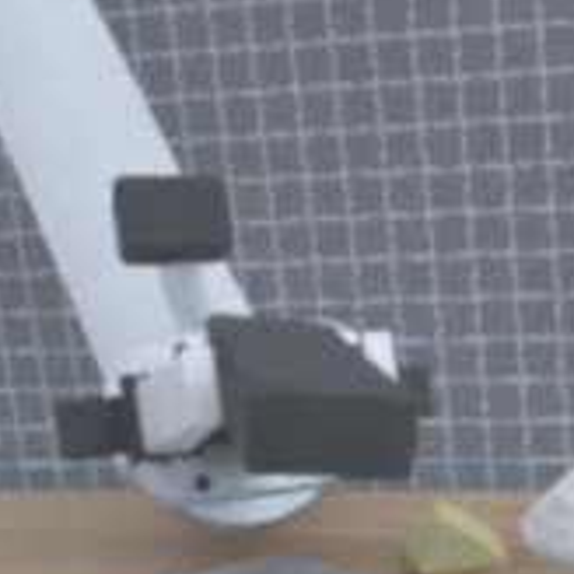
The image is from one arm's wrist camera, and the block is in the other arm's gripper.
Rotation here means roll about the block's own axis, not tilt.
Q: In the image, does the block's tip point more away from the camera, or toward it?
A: toward
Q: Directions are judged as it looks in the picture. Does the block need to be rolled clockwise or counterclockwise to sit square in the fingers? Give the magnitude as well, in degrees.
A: 11 degrees counterclockwise
